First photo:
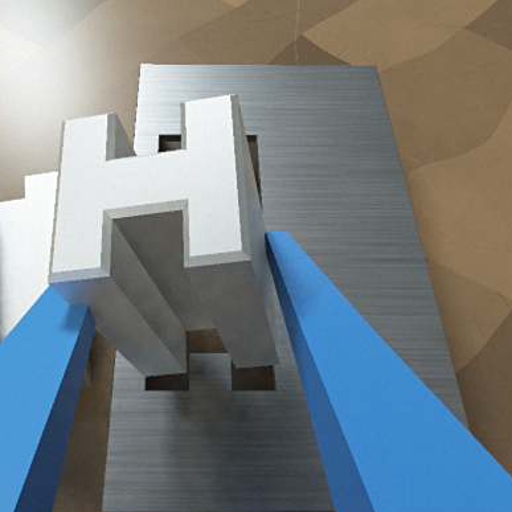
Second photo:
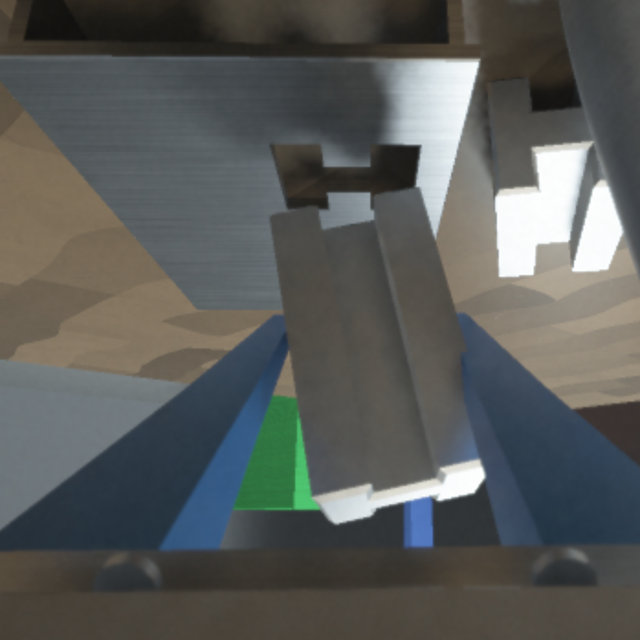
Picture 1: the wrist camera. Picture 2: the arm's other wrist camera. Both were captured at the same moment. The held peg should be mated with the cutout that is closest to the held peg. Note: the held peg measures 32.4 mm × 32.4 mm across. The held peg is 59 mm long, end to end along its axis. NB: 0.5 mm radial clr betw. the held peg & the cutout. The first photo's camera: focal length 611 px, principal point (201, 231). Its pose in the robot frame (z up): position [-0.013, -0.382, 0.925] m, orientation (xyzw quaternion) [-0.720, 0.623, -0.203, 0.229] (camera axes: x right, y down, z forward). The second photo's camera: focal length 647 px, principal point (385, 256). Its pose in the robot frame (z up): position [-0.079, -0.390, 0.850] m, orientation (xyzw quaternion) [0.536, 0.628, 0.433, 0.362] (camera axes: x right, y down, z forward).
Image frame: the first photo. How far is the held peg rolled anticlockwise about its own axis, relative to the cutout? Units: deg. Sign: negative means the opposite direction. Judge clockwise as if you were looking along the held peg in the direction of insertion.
1.3
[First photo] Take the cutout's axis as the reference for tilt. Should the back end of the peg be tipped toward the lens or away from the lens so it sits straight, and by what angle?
Away from the lens, 8.0°
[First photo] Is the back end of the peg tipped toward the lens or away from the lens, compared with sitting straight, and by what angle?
Toward the lens, 8.0°
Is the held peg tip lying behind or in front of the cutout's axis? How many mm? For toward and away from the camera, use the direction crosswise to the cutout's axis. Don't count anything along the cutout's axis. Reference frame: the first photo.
In front, 1.0 mm
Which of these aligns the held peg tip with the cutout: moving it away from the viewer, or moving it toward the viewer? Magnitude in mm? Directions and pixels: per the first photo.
Away, 1.0 mm
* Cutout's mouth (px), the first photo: (209, 331)
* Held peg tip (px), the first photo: (209, 307)
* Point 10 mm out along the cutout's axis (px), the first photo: (210, 313)
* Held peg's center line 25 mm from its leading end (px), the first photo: (188, 266)
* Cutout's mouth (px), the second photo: (348, 180)
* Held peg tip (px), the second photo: (349, 235)
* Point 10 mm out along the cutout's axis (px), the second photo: (347, 217)
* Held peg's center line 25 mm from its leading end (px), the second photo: (370, 332)
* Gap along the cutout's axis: 15.0 mm
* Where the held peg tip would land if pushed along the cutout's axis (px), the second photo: (349, 178)
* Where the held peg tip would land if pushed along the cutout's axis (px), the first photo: (208, 334)
